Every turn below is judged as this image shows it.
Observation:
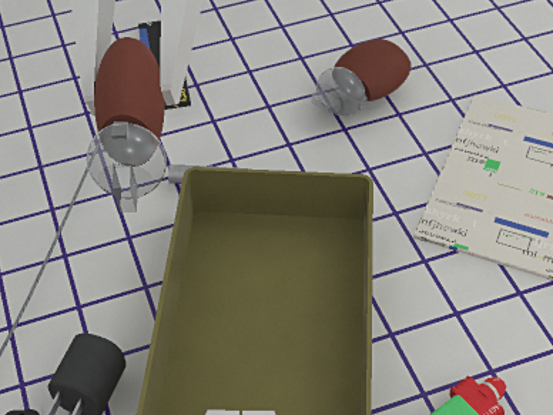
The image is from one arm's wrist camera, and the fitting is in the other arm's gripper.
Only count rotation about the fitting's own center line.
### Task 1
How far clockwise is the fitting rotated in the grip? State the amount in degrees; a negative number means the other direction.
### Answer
8
